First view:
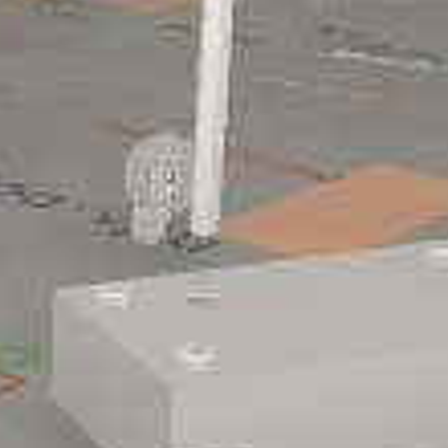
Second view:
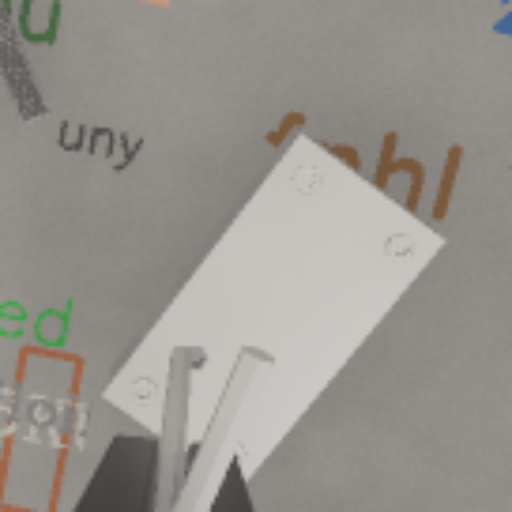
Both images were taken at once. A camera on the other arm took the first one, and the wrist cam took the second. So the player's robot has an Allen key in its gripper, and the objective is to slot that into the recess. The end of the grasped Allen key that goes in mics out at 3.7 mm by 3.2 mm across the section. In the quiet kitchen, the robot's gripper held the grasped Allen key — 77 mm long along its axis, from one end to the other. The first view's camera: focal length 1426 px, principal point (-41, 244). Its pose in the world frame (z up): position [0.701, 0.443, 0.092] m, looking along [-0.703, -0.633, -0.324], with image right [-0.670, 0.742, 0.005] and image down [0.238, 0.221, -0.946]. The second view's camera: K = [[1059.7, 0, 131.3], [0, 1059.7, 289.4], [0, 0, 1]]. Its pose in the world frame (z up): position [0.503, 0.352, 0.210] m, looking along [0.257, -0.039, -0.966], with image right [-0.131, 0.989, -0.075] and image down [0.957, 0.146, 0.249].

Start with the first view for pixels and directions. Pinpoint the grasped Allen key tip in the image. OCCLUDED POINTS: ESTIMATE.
(202, 232)

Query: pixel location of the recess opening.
(204, 299)

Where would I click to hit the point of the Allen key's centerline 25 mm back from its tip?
(215, 27)

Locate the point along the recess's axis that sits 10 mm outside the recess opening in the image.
(209, 220)

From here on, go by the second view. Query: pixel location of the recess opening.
(193, 358)

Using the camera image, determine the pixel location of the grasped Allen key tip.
(181, 354)

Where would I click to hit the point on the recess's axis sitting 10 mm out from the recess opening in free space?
(192, 376)

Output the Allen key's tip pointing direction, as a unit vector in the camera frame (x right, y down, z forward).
[0.07, -0.25, 0.97]

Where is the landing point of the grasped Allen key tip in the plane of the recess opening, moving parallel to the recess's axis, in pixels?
(182, 341)

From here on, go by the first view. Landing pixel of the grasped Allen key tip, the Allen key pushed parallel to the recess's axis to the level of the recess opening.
(199, 288)

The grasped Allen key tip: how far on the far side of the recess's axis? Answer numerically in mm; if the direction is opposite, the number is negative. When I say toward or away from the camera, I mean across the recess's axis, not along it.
+3.6

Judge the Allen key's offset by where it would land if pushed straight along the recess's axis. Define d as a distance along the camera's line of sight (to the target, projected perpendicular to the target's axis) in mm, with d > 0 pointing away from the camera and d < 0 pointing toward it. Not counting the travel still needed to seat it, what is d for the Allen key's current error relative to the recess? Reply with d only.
3.6

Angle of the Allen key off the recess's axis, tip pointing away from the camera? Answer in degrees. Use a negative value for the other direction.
0

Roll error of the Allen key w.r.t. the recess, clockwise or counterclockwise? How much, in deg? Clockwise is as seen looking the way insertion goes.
Can't tell exactly from this view: somewhere between 3° counterclockwise and 47° counterclockwise. I'd look again from closer, or from another side.

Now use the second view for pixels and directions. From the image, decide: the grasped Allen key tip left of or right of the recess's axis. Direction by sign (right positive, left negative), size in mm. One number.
-2.2

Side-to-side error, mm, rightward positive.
-2.2 mm
